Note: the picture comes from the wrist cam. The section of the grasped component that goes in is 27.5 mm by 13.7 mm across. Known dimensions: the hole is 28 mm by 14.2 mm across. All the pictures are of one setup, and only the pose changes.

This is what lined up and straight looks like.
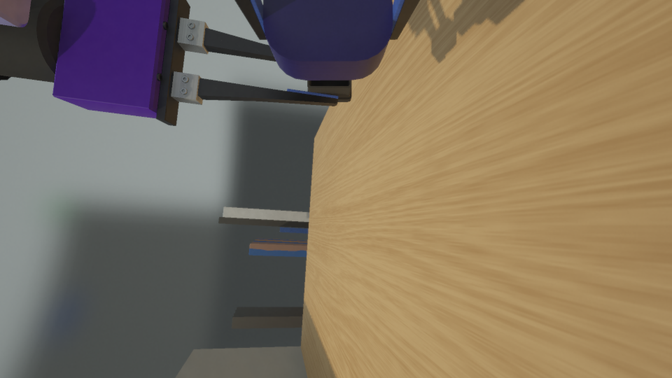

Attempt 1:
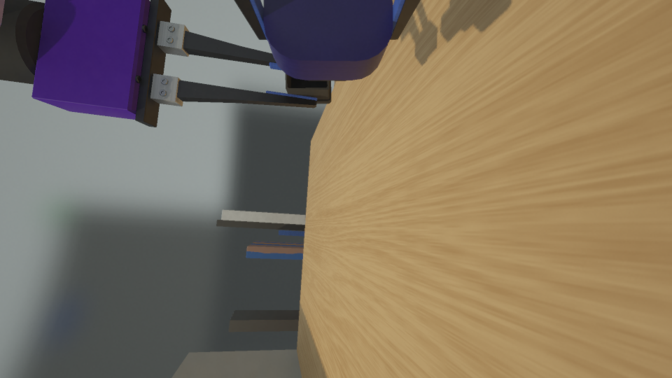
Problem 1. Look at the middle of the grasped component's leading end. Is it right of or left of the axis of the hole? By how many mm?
Right, 14 mm
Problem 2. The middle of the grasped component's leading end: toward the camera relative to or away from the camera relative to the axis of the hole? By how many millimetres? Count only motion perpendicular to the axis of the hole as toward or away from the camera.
Toward, 2 mm
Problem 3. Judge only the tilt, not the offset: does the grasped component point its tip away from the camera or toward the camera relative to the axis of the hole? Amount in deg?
0°
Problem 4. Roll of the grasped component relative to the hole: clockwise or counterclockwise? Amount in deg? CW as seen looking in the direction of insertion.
0°
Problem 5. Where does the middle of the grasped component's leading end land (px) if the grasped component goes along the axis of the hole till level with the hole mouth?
(327, 78)
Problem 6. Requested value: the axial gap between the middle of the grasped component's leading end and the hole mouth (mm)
12 mm

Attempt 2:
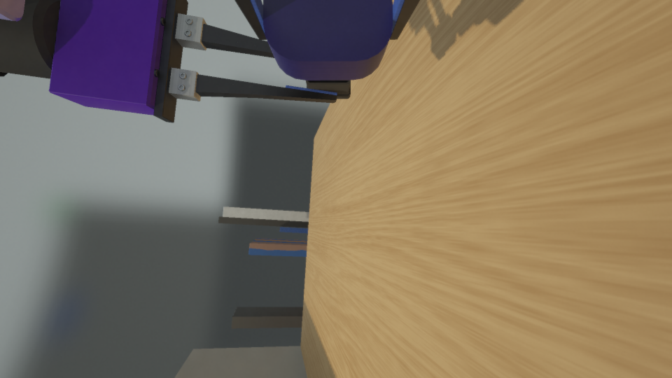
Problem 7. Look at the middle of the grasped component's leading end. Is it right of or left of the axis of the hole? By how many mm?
Right, 1 mm
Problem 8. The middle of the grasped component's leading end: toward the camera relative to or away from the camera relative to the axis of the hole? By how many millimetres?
Toward, 2 mm
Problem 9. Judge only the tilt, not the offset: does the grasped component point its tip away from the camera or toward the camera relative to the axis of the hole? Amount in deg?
0°
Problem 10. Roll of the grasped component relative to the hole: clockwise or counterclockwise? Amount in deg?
0°
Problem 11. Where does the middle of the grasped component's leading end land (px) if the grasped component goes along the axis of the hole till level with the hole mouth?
(329, 74)
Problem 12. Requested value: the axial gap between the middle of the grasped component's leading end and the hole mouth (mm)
7 mm

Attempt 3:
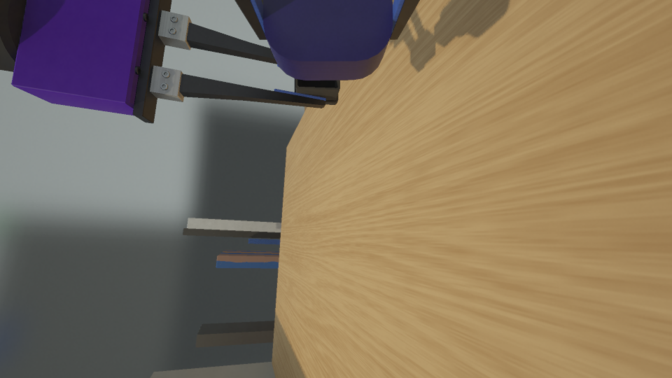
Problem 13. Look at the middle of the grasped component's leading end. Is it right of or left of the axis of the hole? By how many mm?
Right, 7 mm
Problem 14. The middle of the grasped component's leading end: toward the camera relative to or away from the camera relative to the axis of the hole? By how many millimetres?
Away, 2 mm
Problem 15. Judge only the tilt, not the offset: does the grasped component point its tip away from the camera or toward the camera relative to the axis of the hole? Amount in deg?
Away, 3°
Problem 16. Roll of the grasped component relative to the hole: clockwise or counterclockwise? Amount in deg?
0°
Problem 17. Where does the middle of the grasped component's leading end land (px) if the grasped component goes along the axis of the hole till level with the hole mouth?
(328, 76)
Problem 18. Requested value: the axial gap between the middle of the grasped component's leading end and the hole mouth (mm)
9 mm

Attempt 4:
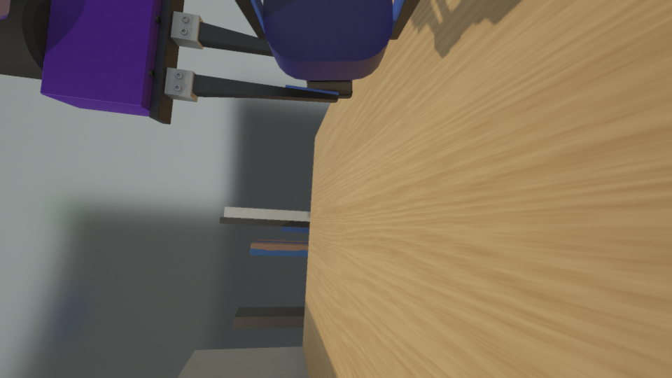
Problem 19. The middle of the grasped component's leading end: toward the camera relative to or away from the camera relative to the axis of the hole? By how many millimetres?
0 mm
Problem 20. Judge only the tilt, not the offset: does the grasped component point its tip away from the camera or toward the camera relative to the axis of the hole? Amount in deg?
0°
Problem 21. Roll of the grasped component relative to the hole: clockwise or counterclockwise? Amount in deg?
0°
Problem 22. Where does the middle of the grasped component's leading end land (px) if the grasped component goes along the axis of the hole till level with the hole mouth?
(329, 70)
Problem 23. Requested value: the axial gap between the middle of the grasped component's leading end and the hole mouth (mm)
0 mm

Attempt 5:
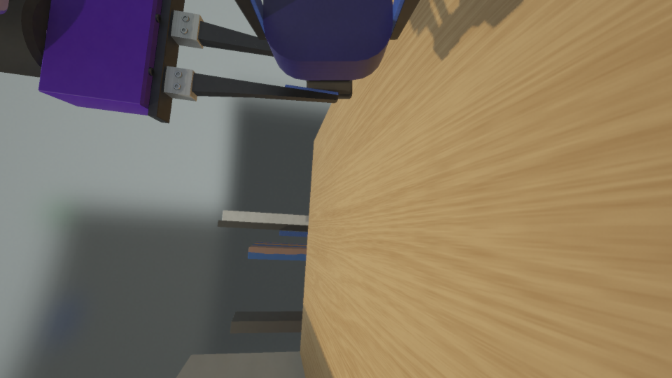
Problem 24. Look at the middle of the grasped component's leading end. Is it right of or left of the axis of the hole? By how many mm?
0 mm
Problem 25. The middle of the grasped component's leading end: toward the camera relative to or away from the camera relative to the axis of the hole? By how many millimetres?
0 mm
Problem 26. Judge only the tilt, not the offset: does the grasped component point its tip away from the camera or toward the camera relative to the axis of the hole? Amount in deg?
Away, 1°
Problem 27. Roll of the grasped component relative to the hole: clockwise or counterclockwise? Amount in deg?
0°
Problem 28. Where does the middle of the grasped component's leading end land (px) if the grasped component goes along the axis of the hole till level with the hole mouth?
(329, 70)
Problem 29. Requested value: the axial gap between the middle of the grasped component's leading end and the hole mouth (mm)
0 mm

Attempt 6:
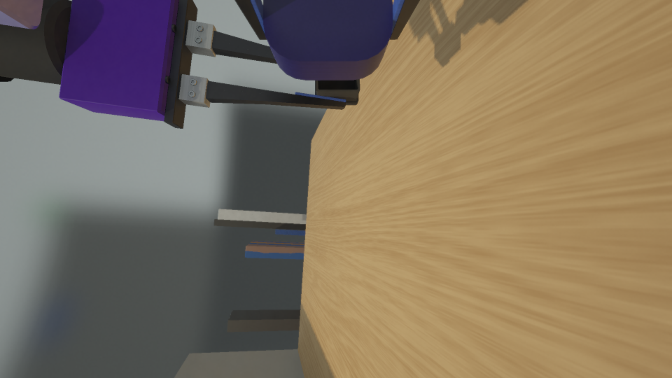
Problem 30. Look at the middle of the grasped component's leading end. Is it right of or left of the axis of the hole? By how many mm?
Left, 6 mm
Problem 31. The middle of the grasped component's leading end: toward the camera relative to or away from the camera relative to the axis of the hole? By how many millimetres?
Away, 2 mm
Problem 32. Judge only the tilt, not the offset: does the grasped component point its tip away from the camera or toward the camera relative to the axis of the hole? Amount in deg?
0°
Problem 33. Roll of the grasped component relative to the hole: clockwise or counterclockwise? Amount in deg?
0°
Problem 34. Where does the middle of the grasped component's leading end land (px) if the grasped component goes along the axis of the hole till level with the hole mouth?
(329, 76)
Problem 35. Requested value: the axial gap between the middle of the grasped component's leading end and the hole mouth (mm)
9 mm
